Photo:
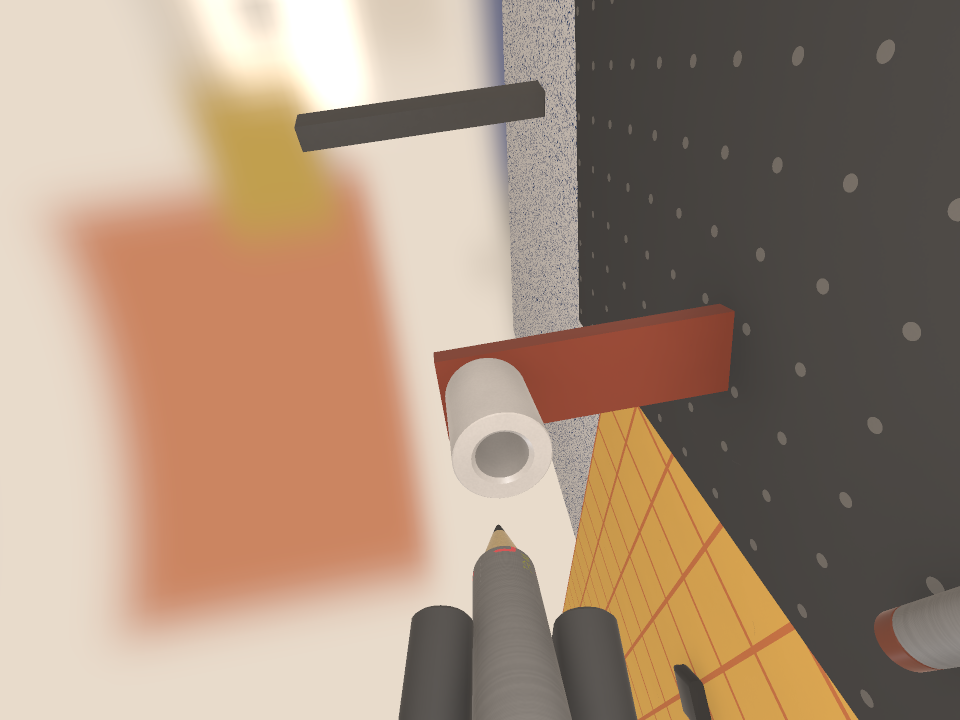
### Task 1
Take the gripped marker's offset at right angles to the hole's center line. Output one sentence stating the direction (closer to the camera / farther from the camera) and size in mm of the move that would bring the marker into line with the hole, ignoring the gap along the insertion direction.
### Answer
Move it 7 mm closer to the camera.
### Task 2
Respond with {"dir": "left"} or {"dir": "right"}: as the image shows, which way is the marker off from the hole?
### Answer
{"dir": "left"}
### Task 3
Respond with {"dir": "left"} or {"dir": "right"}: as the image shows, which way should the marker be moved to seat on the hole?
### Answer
{"dir": "right"}
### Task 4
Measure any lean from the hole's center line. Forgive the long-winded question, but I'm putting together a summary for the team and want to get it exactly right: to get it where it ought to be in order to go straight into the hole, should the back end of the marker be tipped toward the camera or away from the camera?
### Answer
Away
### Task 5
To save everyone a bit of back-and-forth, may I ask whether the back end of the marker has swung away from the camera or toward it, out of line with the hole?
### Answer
Toward
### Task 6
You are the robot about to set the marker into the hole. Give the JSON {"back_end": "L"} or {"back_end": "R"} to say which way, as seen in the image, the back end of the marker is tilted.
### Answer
{"back_end": "L"}
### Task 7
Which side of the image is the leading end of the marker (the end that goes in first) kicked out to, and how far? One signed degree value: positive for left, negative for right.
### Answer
-1.6°
